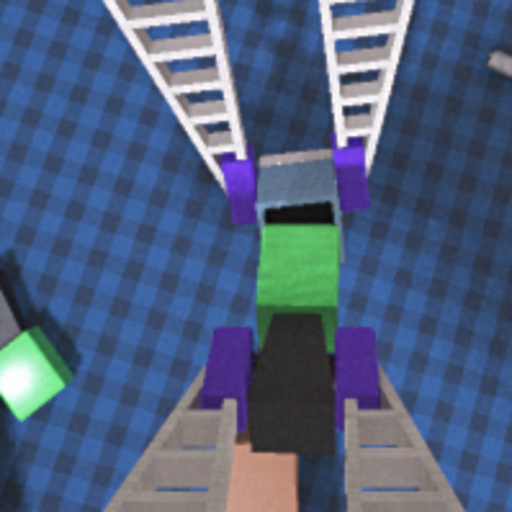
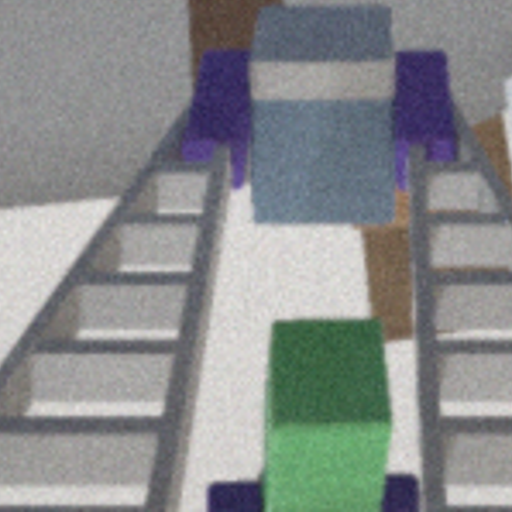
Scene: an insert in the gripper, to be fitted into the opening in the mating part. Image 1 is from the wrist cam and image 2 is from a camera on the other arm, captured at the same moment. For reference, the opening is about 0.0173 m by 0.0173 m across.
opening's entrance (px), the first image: (301, 234)
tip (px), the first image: (301, 247)
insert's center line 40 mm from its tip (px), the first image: (292, 419)
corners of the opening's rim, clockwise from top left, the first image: (262, 208), (332, 200), (339, 259), (271, 266)
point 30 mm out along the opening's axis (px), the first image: (303, 311)
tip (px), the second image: (330, 368)
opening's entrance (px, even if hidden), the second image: (325, 186)
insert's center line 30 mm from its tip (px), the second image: (314, 498)
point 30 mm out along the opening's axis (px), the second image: (326, 372)
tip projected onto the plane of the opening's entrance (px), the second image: (330, 226)
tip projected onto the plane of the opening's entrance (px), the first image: (300, 196)

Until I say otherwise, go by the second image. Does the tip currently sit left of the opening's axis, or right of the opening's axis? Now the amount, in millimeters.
right, 1 mm

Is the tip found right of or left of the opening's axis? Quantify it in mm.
right, 1 mm

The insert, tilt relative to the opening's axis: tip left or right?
right

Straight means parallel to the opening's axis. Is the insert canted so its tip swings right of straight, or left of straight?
Right

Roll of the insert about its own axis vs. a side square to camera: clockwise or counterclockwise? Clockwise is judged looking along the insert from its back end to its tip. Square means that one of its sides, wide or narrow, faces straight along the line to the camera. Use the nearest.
clockwise

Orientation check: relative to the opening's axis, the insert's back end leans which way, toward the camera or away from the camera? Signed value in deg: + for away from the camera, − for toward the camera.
18.6

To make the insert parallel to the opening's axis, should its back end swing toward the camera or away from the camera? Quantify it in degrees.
toward, 18.6°

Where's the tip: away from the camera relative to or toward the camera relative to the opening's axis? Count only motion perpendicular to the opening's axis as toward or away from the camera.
toward

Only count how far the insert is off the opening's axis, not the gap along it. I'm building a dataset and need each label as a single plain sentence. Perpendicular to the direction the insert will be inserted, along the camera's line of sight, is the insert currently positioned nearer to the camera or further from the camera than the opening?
It is positioned nearer to the camera.

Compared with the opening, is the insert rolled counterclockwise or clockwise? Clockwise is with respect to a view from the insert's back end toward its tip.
clockwise

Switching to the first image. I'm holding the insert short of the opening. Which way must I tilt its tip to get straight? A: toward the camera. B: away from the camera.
B

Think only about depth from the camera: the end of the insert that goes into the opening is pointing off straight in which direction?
Toward the camera

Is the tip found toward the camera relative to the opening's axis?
yes

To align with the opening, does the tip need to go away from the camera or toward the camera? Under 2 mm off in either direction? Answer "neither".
away
